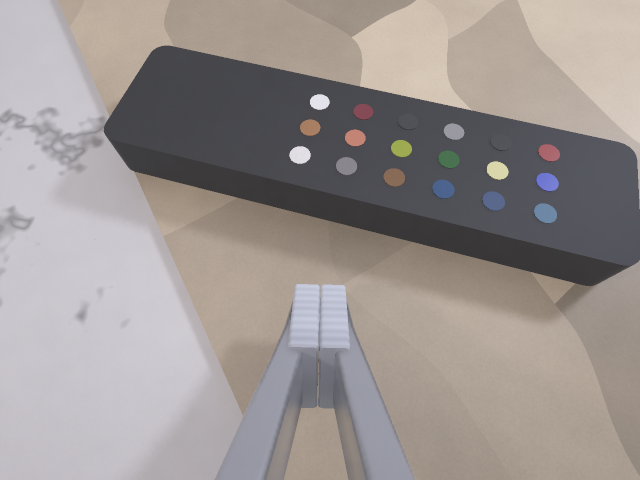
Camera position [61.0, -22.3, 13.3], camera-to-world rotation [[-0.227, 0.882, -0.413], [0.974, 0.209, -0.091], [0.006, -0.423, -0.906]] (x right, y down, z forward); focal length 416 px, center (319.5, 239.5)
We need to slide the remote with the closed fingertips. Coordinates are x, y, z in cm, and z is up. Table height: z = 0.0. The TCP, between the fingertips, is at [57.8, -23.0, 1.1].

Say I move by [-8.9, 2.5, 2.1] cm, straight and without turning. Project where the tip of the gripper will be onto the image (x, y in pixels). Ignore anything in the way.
[453, 61]

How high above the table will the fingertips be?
3.1 cm

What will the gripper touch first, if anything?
The remote

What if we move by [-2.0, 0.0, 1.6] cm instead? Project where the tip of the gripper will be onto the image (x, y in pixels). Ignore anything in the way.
[335, 231]

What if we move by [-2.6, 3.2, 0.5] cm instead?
[440, 250]
